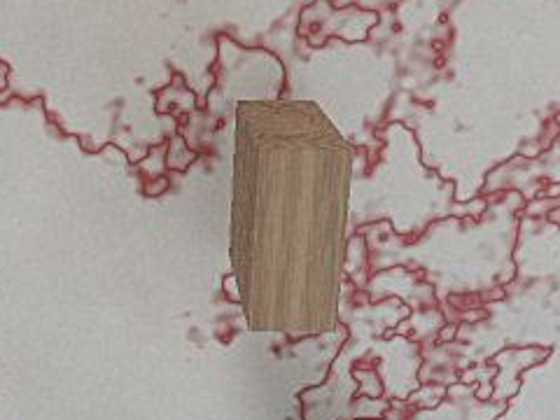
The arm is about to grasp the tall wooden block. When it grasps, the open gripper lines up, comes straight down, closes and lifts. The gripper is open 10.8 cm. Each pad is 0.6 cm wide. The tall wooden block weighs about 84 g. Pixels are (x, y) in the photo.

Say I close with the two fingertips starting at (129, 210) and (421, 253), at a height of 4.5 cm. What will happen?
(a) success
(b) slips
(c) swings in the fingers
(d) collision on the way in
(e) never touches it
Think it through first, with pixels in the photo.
Way in: clear.
The fingers overlap it by 2.5 cm from their tips.
Width at the pads: 3.2 cm
Once gripped, the pads press on it head-on.
Weight: about 84 g
Center of mass: (283, 209), 0.6 cm horizontally from the middle of where it's gripped
The pads can hold that.
Answer: a
